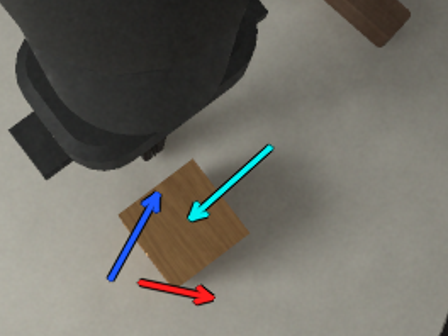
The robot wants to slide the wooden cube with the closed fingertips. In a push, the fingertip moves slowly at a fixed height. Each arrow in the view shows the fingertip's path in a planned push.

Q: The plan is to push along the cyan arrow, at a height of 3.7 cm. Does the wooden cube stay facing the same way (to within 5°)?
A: Yes
